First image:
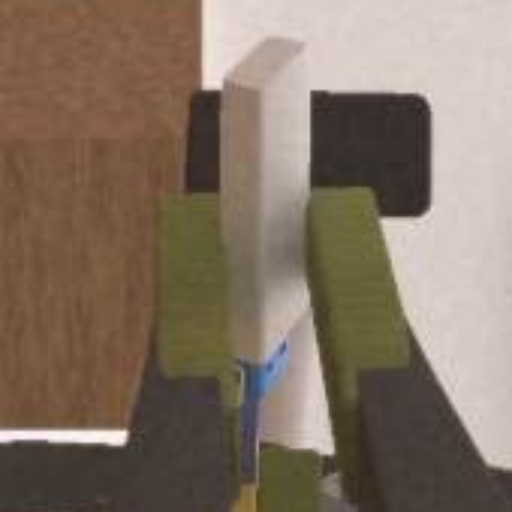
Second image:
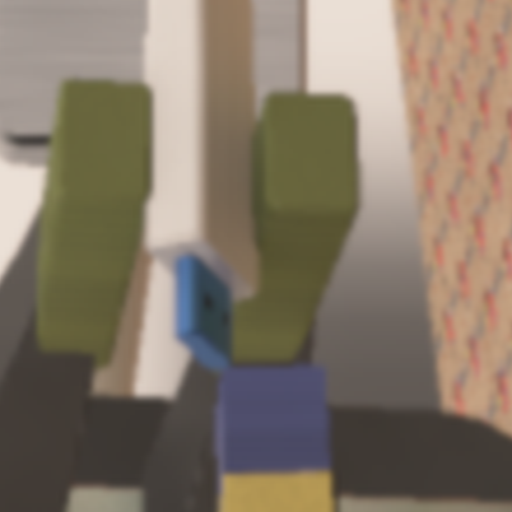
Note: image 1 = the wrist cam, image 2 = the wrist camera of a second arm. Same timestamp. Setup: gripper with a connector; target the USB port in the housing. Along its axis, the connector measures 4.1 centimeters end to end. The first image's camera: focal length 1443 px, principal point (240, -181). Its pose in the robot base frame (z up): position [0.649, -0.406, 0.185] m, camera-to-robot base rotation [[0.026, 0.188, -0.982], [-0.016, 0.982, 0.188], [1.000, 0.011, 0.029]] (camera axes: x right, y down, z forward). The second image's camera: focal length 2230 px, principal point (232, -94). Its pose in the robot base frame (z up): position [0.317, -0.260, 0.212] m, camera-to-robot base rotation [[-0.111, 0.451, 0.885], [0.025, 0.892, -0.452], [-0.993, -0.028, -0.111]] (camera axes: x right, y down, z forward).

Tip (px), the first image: (266, 378)
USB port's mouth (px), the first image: (226, 388)
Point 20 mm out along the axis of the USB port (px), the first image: (229, 237)
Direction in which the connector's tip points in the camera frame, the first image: [0.01, 0.95, 0.31]
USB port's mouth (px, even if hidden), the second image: (268, 392)
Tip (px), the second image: (203, 352)
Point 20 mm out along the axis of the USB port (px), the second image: (258, 155)
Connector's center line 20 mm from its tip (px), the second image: (202, 135)
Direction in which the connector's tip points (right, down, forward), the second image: [0.01, 0.83, -0.56]
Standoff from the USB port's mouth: 4.9 mm
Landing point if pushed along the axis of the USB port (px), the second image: (205, 410)
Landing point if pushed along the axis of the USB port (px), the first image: (265, 415)
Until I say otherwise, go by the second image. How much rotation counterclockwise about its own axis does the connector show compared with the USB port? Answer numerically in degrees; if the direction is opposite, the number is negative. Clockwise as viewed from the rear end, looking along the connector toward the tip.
-24
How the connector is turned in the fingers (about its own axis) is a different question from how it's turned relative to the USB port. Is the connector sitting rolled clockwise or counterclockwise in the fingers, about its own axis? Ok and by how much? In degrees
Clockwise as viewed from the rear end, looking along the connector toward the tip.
Clockwise, 30°
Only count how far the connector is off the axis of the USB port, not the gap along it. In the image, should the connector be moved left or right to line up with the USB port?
Right
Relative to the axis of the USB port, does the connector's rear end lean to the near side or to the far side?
Far side
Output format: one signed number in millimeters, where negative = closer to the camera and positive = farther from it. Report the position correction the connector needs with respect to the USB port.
-4.7
